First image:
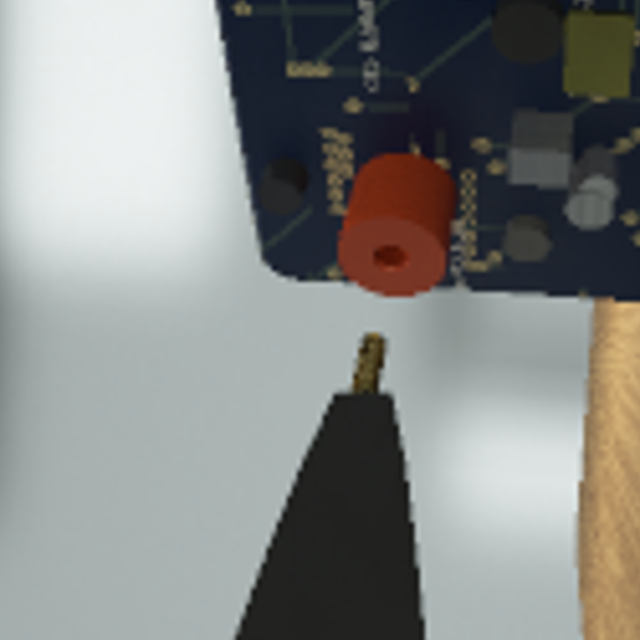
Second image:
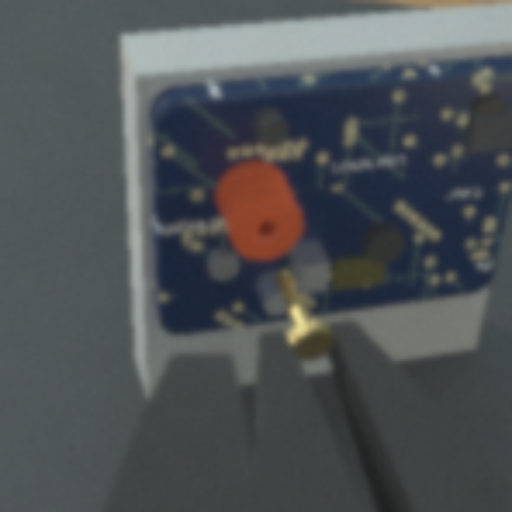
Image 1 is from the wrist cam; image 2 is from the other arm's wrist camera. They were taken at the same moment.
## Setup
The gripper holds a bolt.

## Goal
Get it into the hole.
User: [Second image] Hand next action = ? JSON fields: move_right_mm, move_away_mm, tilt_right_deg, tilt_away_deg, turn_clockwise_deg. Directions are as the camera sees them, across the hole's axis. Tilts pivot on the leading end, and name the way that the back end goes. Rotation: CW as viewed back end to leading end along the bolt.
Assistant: {"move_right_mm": 0.4, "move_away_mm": 0.2, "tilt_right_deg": 0, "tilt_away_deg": 0, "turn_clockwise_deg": 0}
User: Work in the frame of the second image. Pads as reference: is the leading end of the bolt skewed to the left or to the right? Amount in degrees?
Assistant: 0°
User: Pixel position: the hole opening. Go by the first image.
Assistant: (391, 258)
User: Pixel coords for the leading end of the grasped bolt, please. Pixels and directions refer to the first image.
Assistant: (374, 341)
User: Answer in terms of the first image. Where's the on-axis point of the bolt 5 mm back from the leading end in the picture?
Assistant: (367, 375)
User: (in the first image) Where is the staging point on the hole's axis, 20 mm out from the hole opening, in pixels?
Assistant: (363, 390)
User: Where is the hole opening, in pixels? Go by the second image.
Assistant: (267, 230)
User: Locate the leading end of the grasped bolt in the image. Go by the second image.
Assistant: (283, 276)
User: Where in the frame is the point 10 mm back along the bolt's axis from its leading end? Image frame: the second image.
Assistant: (299, 315)
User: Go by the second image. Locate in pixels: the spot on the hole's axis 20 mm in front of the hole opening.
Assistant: (298, 305)
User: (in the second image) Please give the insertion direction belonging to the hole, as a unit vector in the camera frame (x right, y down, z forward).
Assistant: [-0.29, -0.71, 0.65]
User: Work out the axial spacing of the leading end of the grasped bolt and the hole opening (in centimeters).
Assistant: 1.25
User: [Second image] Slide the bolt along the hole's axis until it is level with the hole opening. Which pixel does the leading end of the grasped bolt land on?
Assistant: (264, 231)
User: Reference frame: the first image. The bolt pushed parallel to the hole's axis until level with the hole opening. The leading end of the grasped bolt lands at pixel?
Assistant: (391, 261)
